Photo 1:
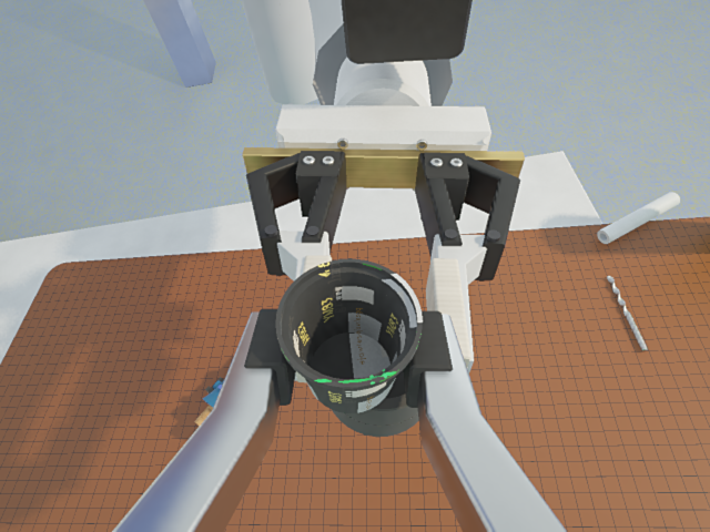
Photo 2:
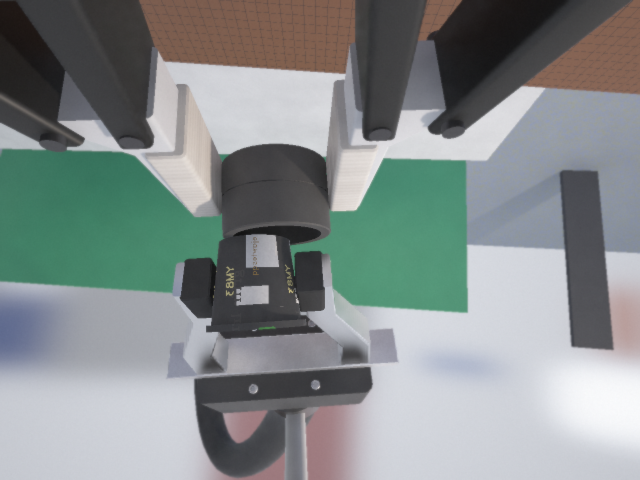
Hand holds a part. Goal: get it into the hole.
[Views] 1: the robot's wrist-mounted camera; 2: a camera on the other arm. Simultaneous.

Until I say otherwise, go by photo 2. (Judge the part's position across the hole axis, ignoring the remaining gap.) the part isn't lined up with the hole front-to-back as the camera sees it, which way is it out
back, away from the camera
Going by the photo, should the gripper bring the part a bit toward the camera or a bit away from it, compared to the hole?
A bit toward the camera, 7.4 mm.
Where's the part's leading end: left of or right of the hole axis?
left
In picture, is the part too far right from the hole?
No
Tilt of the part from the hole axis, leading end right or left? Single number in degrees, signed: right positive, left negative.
0
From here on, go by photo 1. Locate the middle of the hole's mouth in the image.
(381, 348)
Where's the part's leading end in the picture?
(350, 369)
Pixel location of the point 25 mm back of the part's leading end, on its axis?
(349, 324)
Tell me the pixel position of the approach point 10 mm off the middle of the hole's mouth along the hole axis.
(383, 331)
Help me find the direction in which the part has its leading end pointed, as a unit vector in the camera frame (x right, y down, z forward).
[0.00, 0.59, 0.81]
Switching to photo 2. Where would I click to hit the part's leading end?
(254, 242)
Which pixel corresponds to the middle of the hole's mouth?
(277, 236)
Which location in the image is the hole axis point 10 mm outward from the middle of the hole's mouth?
(278, 267)
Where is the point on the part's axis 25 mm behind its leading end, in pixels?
(256, 317)
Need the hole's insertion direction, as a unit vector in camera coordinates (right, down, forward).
[-0.06, -0.98, 0.20]
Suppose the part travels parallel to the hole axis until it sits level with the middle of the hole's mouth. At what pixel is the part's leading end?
(254, 241)
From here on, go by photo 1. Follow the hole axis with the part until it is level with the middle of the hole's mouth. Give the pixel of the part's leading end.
(350, 370)
